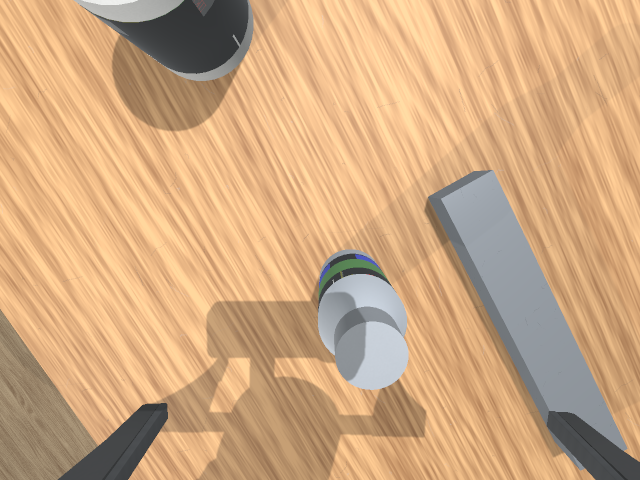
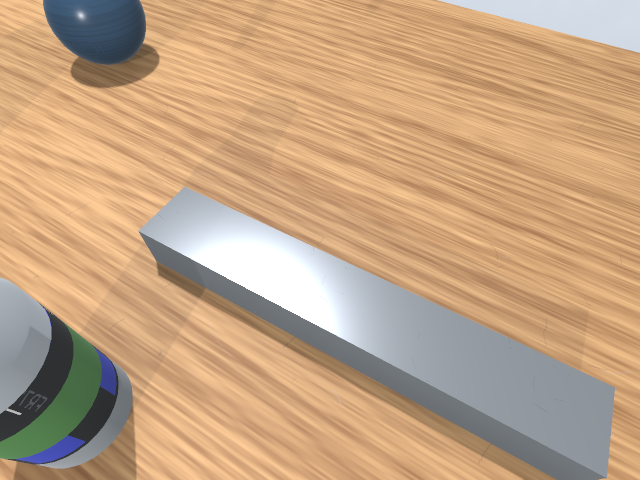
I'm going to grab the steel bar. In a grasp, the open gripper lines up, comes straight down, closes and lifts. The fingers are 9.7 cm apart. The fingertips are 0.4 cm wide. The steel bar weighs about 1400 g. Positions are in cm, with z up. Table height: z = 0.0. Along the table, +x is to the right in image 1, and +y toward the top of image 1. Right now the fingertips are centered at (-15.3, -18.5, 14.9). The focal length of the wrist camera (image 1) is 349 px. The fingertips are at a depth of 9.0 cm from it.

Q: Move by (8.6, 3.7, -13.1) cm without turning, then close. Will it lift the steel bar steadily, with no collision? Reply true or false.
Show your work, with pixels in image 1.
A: Open fingertips: (398, 217) and (558, 220)
Their height above the table: 1.8 cm
Way in: clear.
The fingers overlap it by 0.8 cm from their tips.
Width at the pads: 4.0 cm
Once gripped, the pads press on it about 30° from head-on.
Weight: about 1400 g
Center of mass: (527, 322), 7.9 cm horizontally from the middle of where it's gripped
That's more twist than the pads can resist.
Answer: false

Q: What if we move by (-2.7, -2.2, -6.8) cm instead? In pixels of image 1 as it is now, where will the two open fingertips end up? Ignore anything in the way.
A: (176, 358) and (387, 362)

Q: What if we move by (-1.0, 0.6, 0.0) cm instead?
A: (129, 388) and (511, 396)
